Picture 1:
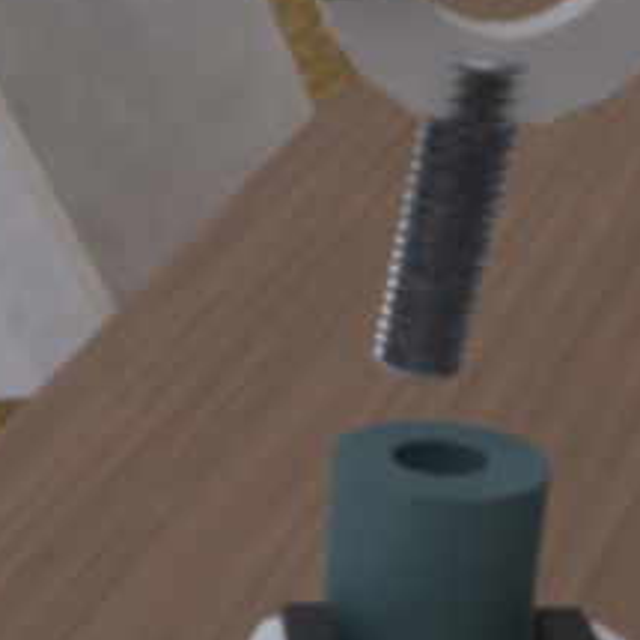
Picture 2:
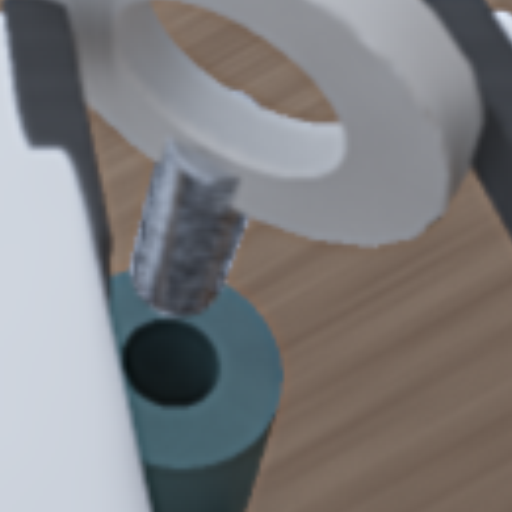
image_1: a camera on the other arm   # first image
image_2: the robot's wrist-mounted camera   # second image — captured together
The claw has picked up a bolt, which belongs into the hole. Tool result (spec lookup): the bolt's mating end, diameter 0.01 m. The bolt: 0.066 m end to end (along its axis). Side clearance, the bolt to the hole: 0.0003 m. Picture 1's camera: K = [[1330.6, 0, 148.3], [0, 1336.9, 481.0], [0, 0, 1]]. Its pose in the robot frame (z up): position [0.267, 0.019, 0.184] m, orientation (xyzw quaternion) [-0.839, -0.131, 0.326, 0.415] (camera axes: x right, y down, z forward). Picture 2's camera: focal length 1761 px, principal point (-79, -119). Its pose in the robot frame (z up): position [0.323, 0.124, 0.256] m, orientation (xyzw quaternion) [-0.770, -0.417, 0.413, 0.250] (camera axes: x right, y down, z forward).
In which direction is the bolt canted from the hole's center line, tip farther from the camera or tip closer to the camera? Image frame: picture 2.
Farther
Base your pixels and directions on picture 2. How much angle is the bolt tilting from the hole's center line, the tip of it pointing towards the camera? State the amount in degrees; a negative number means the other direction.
-10
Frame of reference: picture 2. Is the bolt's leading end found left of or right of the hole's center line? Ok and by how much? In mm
1.2 mm left
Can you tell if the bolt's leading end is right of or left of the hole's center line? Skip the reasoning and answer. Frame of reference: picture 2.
Left
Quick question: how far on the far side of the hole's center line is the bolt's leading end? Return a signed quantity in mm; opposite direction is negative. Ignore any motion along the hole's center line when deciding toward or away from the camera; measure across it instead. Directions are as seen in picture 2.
4.7
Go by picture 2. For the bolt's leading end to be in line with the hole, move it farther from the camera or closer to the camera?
Closer
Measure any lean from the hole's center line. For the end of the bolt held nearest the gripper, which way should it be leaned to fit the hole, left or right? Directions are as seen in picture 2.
left
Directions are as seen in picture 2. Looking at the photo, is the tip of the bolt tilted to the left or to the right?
To the left.
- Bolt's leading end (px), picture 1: (416, 362)
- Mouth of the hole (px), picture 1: (439, 457)
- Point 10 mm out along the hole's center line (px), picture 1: (447, 370)
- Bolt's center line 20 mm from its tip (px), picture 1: (454, 188)
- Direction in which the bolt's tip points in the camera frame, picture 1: [-0.10, 0.85, 0.52]
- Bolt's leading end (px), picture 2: (176, 274)
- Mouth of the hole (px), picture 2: (170, 362)
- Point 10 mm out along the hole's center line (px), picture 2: (180, 313)
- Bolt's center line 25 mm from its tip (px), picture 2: (207, 174)
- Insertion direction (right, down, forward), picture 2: [0.00, 0.70, 0.72]
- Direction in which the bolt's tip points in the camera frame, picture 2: [0.00, 0.56, 0.83]
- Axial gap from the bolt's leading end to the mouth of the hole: 9.6 mm
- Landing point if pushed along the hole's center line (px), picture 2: (167, 321)
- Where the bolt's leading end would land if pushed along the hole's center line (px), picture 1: (409, 443)
